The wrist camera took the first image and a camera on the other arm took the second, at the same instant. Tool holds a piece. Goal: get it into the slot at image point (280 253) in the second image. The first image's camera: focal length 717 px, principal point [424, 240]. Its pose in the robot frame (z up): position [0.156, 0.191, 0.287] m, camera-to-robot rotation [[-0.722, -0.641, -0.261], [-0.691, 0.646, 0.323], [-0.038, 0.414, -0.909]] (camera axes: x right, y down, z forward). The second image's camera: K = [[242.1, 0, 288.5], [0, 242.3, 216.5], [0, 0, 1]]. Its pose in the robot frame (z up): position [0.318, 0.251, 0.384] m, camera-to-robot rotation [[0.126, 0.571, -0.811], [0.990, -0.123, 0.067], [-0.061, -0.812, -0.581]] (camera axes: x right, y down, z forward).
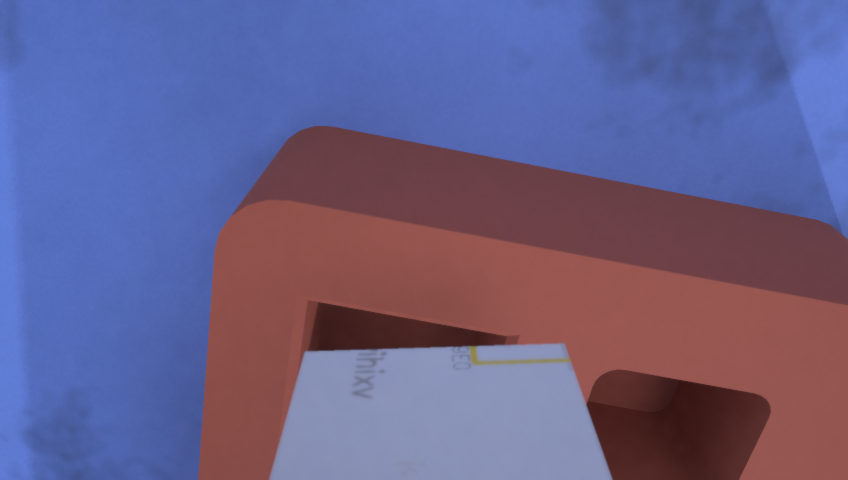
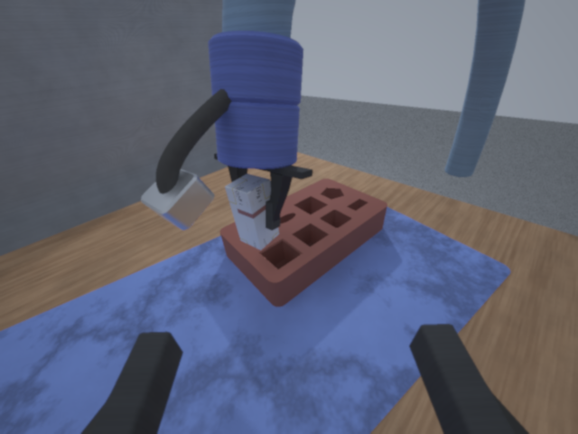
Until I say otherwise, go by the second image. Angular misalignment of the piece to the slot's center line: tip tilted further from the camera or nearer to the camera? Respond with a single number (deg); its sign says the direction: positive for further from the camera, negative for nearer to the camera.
-0.8
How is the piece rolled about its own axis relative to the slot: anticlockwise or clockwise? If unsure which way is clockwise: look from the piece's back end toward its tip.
anticlockwise
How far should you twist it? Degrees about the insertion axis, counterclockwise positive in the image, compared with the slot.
-12.6
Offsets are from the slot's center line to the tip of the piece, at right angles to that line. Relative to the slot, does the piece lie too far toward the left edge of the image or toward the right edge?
It lies too far toward the left edge.
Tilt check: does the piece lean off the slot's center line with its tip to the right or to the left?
right
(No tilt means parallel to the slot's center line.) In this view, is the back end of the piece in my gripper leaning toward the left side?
Yes
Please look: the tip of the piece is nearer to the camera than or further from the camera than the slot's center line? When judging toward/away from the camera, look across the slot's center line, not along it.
nearer
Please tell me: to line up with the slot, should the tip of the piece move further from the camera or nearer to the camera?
further
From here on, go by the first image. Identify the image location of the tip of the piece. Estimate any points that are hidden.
[437, 448]
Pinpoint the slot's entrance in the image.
[390, 405]
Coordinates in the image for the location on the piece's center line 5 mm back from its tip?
[438, 476]
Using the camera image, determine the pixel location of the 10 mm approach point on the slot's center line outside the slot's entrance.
[385, 443]
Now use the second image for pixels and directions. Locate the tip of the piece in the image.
[260, 237]
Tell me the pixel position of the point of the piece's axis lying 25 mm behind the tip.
[255, 218]
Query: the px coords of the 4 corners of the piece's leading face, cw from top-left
[241, 240], [259, 226], [278, 234], [261, 250]
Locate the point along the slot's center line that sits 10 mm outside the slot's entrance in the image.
[279, 246]
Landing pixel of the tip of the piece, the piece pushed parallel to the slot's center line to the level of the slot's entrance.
[263, 259]
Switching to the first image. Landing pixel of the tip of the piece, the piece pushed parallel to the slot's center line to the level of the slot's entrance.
[441, 312]
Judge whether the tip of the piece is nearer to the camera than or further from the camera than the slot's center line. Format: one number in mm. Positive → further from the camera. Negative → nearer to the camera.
-19.6
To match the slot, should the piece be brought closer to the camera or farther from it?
Farther
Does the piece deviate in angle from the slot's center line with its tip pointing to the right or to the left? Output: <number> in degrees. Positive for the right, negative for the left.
-2.3
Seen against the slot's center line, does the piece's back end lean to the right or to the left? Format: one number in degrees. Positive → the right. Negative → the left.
2.3
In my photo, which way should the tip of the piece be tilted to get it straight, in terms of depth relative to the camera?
Toward the camera
